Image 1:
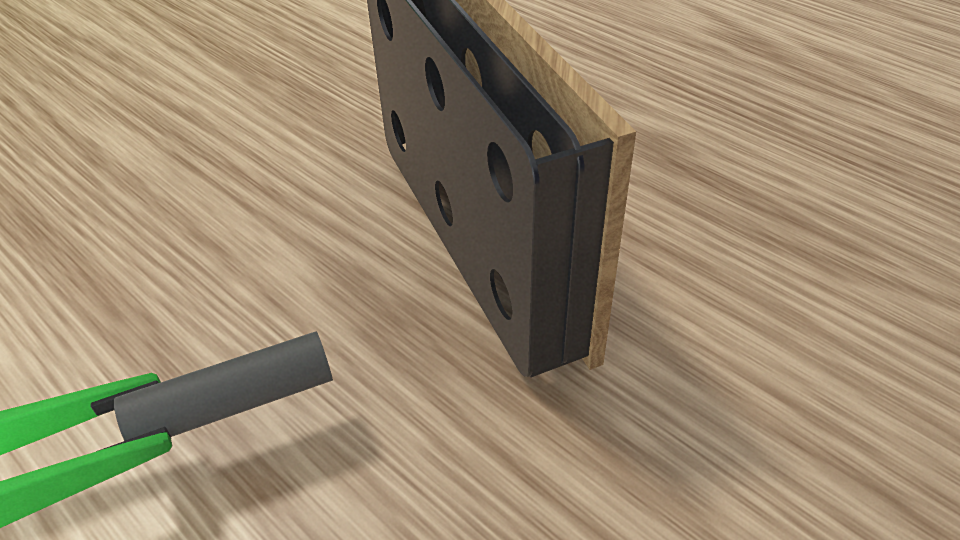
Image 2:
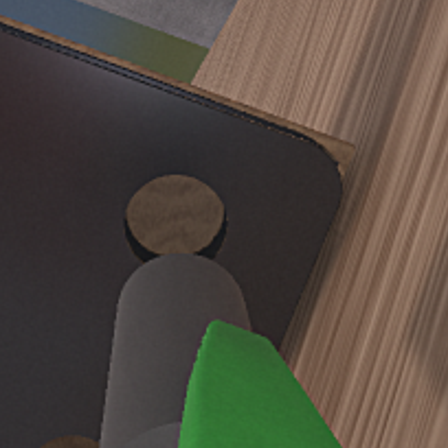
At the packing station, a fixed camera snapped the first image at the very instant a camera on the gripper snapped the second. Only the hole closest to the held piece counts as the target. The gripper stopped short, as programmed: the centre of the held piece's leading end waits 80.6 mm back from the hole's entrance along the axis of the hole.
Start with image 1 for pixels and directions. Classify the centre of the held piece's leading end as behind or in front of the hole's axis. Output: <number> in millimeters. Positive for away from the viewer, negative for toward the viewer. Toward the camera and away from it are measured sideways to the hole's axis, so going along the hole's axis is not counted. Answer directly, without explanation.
-0.7
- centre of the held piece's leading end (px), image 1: (324, 355)
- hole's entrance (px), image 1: (500, 294)
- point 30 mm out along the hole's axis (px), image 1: (437, 316)
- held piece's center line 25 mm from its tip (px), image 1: (264, 376)
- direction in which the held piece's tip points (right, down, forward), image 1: [0.92, -0.30, 0.26]
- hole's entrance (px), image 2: (175, 225)
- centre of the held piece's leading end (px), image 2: (181, 315)
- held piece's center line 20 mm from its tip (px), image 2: (183, 350)
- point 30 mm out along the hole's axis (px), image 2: (177, 254)
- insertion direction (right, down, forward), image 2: [0.11, -0.17, 0.98]
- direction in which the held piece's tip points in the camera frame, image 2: [0.11, -0.17, 0.98]
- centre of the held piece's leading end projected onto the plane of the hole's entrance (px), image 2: (175, 221)
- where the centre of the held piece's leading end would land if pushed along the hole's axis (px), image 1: (501, 295)
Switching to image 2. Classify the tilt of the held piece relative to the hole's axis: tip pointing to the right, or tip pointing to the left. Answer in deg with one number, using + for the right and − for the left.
0
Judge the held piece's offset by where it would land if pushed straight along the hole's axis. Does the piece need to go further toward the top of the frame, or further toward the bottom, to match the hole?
Further toward the bottom
